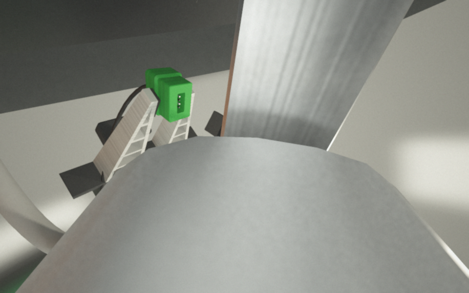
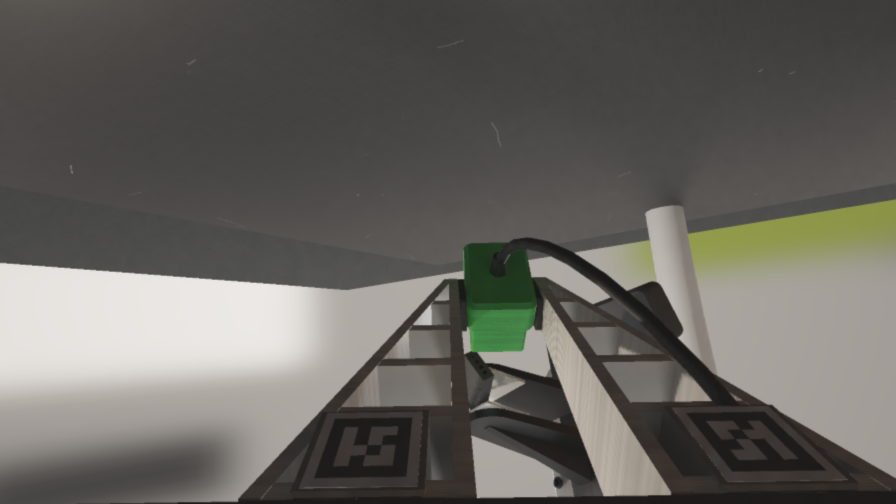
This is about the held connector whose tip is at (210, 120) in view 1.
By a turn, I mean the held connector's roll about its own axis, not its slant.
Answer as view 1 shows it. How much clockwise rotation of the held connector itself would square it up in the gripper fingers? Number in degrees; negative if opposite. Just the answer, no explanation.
-30
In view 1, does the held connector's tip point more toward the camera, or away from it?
Away
